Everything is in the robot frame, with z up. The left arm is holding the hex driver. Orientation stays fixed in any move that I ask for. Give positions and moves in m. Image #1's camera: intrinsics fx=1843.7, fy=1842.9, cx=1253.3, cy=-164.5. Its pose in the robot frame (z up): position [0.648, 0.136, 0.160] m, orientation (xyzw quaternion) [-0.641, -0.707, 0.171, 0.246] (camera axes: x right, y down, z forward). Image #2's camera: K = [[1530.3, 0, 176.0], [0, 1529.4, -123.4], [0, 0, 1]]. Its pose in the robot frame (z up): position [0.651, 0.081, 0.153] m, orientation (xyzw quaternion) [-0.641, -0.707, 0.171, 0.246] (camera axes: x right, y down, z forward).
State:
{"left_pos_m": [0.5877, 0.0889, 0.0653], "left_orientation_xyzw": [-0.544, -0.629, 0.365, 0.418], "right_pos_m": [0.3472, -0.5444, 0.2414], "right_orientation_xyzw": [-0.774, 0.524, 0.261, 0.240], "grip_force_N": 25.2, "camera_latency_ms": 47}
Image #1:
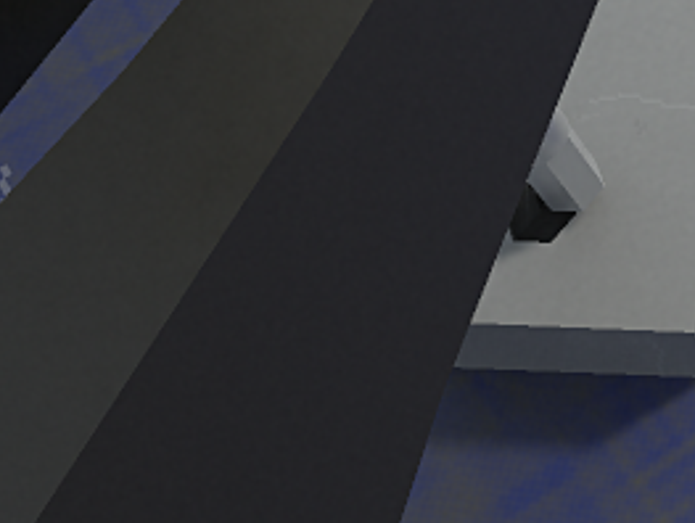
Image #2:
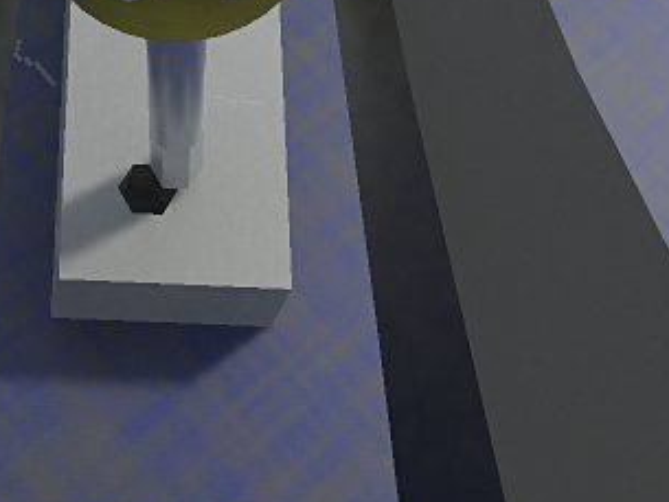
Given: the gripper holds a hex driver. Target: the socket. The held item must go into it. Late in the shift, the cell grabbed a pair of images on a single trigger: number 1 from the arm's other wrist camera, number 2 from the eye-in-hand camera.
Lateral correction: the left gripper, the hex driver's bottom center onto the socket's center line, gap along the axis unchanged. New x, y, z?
[0.5897, 0.0863, 0.0653]
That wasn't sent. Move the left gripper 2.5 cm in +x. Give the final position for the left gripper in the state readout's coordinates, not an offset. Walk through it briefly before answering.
Now at [0.5877, 0.0889, 0.0653]
Move by [0.0250, 0.0000, 0.0000]
x: 0.5877 + 0.0250 = 0.6127
y: 0.0889 + 0.0000 = 0.0889
z: 0.0653 + 0.0000 = 0.0653
So: [0.6127, 0.0889, 0.0653]
